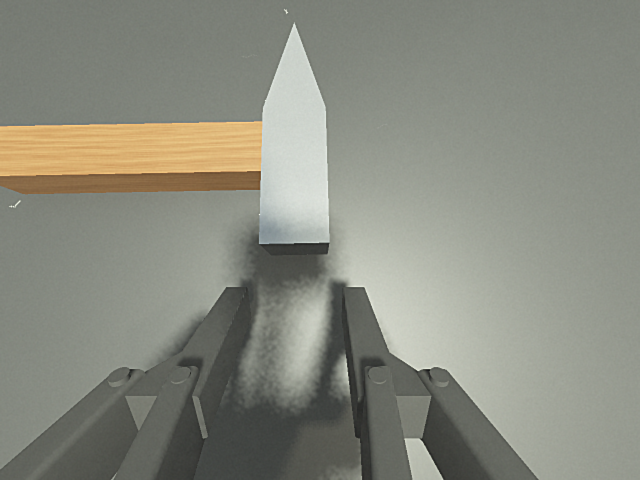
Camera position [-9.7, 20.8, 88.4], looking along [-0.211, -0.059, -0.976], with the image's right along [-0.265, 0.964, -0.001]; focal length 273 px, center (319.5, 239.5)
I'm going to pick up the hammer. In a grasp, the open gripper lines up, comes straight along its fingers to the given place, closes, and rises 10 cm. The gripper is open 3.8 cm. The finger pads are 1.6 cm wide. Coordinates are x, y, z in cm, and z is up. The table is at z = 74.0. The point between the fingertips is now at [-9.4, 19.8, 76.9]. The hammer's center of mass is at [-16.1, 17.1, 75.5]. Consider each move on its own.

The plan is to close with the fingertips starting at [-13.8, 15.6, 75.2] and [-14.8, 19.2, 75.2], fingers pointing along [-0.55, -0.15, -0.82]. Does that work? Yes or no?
No

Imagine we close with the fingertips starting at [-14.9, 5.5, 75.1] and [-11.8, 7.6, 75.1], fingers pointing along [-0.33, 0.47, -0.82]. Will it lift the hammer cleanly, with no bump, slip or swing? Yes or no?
No

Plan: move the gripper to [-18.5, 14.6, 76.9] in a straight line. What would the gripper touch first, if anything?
The hammer

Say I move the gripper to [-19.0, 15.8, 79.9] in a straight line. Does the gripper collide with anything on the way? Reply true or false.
false

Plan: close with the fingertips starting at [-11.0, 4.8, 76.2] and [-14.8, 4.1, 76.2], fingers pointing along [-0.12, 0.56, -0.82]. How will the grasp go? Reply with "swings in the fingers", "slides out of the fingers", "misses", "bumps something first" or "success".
swings in the fingers

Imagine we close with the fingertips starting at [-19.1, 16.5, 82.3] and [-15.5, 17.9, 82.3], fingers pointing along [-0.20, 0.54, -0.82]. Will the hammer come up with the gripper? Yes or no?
No

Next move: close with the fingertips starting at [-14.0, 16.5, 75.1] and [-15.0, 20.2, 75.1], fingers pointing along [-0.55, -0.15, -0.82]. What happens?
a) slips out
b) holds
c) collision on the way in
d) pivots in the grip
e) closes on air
b

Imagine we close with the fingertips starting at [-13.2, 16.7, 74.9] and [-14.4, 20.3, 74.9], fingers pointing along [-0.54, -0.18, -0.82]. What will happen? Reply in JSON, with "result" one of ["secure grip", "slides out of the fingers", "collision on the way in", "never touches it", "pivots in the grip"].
{"result": "secure grip"}
